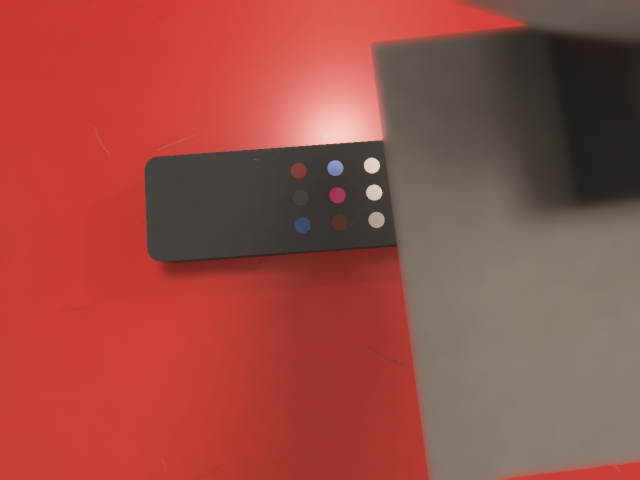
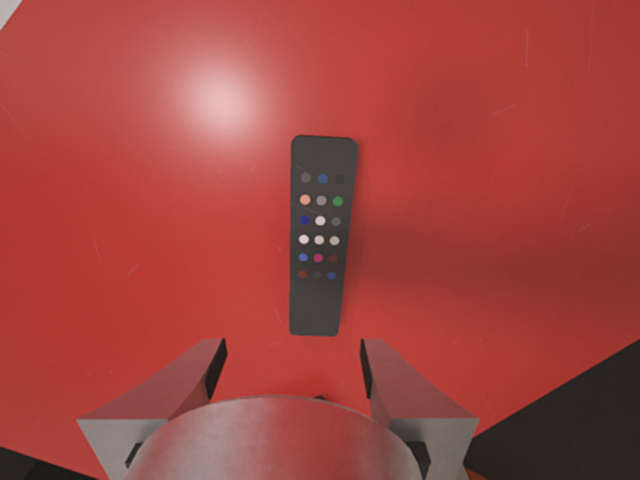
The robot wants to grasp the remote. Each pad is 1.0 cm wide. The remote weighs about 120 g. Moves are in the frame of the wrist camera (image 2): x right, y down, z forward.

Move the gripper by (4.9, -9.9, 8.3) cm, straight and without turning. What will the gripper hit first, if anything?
The remote

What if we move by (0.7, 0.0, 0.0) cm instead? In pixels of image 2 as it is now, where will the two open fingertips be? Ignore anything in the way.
(242, 346) and (374, 346)

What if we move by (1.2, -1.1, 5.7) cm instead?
(274, 296) and (365, 296)
